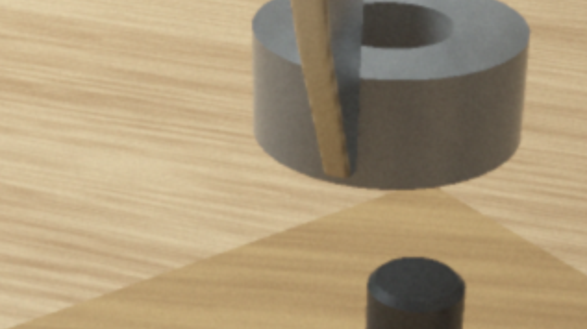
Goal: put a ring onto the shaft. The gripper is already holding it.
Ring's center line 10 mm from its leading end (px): (388, 73)
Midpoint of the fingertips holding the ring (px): (391, 112)
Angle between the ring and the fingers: 0°
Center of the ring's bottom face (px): (386, 128)
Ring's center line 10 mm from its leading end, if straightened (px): (389, 73)
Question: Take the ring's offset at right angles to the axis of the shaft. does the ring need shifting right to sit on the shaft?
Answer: yes
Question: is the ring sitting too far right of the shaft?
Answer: no
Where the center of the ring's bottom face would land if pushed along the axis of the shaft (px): (380, 268)
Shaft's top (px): (416, 278)
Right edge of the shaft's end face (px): (459, 280)
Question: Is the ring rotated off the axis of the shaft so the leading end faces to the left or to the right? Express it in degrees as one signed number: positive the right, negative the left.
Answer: 0
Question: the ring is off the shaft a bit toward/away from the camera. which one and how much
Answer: away, 2 mm
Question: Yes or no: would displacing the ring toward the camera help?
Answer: Yes
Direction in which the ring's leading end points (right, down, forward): [-0.02, 0.90, 0.44]
